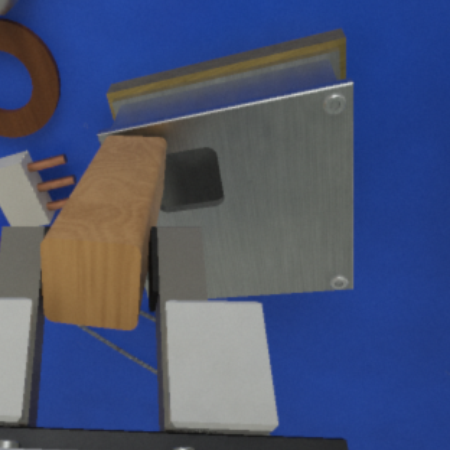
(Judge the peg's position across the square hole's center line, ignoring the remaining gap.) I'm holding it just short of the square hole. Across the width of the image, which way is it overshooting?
To the left.
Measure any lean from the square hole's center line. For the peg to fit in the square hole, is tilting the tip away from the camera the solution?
No
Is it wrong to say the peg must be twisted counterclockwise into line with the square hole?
No
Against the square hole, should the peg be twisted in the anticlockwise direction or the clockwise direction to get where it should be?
anticlockwise
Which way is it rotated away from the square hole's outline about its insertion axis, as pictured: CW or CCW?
CW
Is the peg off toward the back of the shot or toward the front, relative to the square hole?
Toward the front
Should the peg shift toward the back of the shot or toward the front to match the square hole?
Toward the back
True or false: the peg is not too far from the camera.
True
